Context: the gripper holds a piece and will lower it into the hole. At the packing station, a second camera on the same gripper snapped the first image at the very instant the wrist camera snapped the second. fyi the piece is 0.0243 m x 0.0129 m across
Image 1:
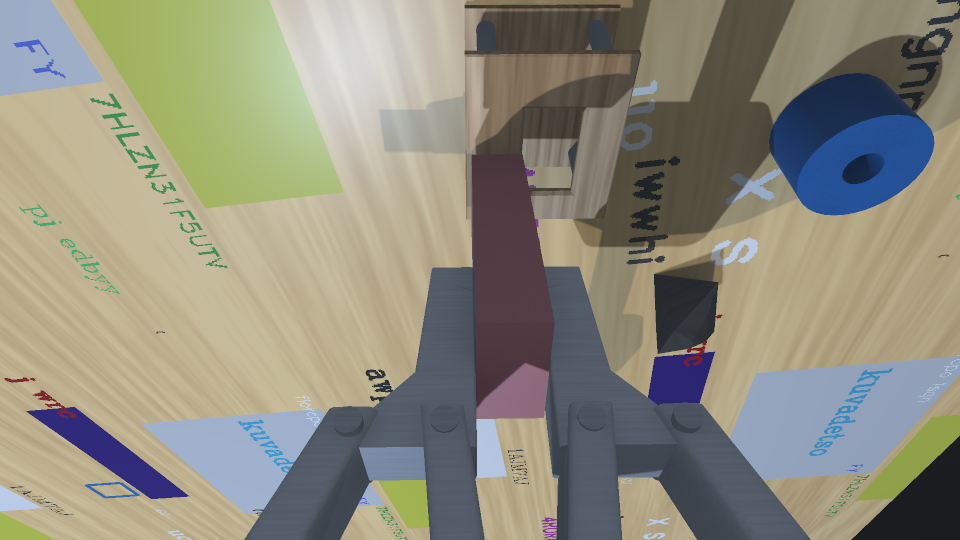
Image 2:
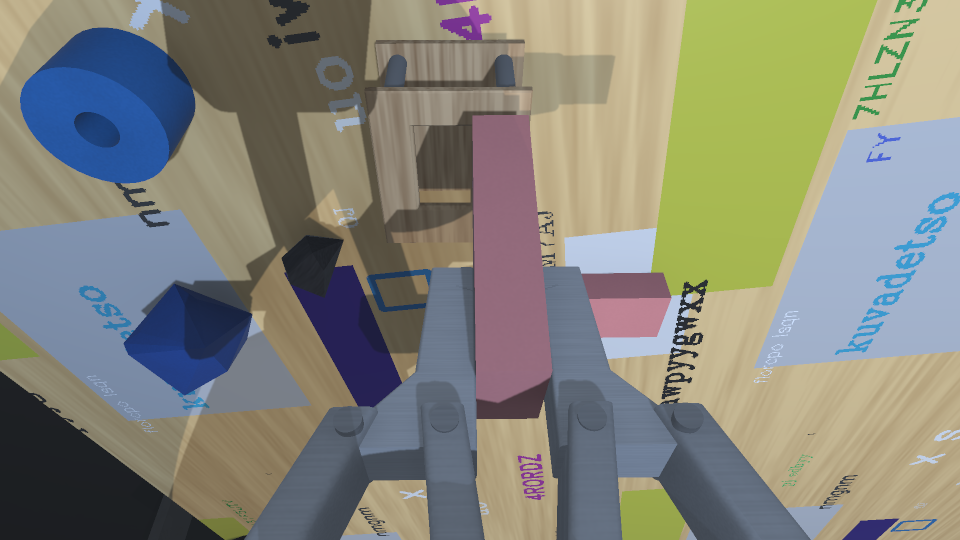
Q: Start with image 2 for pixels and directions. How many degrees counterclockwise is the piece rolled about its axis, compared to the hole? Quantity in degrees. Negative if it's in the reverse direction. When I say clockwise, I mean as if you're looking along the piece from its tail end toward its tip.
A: 0
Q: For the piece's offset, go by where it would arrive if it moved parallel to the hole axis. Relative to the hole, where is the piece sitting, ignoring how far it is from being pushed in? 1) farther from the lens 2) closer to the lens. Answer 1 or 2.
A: 2
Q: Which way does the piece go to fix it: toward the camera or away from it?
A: Away from the camera, 9 mm.
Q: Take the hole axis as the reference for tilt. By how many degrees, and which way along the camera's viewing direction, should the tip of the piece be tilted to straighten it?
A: 10° away from the camera
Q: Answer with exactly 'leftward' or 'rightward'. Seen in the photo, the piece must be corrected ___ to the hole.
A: leftward
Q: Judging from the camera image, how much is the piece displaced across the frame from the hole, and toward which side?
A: 14 mm toward the right
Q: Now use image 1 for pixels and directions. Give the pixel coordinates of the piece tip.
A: (495,196)
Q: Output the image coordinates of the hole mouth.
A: (550,154)
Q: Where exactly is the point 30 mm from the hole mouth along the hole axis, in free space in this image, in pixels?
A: (564,233)
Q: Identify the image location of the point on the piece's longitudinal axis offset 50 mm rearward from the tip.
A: (507,325)
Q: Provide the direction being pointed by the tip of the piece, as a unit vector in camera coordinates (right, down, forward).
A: [-0.01, -0.60, 0.80]
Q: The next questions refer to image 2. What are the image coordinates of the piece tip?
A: (498,153)
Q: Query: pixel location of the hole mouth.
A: (443,170)
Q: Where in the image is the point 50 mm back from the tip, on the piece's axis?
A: (507,335)
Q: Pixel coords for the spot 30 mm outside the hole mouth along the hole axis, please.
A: (440,249)
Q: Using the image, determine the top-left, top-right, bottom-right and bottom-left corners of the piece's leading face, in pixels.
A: (472,115), (528,115), (520,186), (472,186)
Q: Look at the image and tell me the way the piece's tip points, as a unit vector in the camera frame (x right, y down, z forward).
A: [-0.01, -0.84, 0.55]
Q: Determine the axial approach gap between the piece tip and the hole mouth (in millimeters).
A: 6 mm
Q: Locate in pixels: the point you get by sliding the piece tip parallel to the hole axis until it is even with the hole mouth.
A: (497,140)
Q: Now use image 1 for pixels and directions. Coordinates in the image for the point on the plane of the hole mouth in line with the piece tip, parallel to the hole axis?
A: (495,183)
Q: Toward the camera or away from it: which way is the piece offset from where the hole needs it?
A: Away
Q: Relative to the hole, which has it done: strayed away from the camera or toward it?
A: away
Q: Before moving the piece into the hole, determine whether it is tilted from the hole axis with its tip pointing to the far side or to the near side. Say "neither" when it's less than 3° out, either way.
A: far side
